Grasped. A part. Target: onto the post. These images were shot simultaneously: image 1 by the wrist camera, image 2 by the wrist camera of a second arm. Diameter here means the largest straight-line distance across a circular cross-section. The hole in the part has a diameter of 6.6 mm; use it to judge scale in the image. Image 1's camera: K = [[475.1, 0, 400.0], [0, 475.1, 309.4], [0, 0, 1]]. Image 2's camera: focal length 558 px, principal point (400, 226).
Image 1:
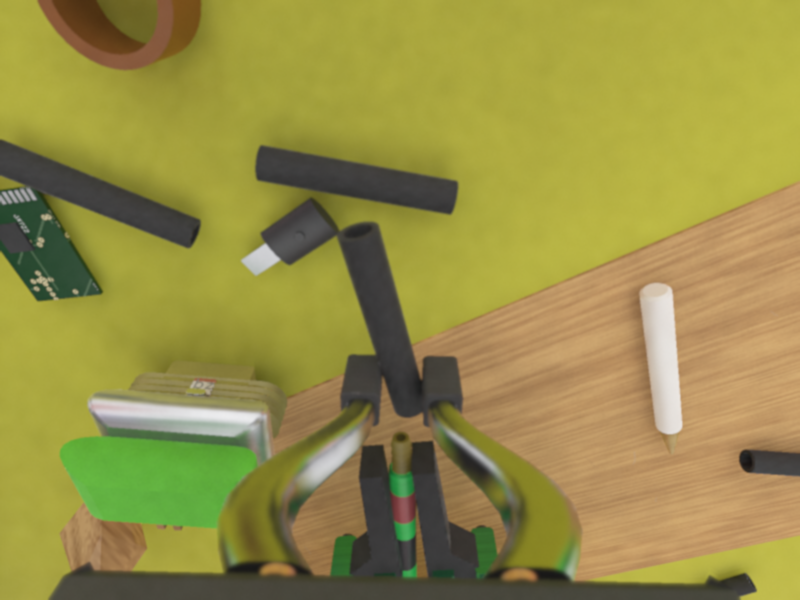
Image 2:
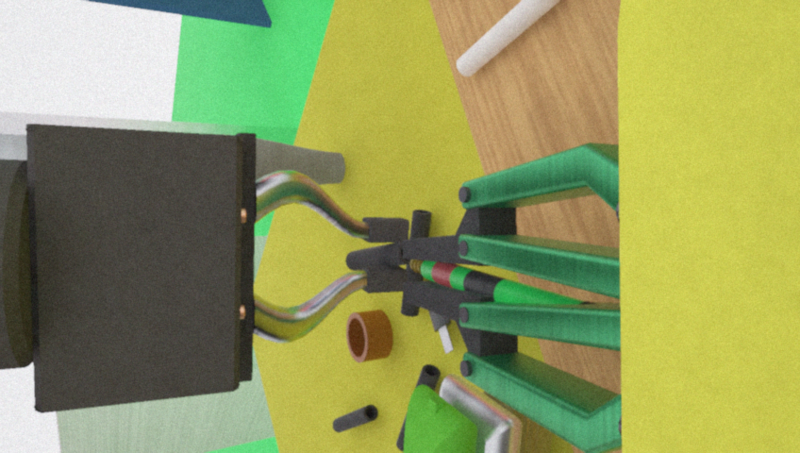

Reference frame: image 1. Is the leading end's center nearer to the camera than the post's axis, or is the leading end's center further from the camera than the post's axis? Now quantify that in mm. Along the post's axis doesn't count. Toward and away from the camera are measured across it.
further, 1.6 mm
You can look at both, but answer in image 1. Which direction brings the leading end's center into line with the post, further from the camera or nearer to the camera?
nearer
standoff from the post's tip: 10.5 mm
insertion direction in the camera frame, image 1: [0.03, 0.86, 0.50]
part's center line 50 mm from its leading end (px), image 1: (363, 250)
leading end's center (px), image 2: (408, 252)
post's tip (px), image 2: (415, 263)
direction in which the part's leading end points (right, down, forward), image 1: [0.22, 0.81, 0.54]
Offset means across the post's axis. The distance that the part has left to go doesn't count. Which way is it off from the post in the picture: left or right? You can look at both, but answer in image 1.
Right
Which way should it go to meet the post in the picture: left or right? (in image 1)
Left
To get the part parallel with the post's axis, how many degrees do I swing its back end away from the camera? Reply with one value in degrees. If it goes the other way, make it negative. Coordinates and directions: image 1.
4
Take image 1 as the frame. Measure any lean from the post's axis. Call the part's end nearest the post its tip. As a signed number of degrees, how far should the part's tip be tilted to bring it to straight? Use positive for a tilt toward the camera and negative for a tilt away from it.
+4°
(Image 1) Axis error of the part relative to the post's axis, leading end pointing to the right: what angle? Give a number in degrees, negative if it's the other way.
11
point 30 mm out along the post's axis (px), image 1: (397, 352)
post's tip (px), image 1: (400, 437)
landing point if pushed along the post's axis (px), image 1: (411, 433)
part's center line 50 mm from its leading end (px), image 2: (358, 260)
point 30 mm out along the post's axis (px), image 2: (385, 253)
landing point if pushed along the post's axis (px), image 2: (420, 255)
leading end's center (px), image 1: (410, 405)
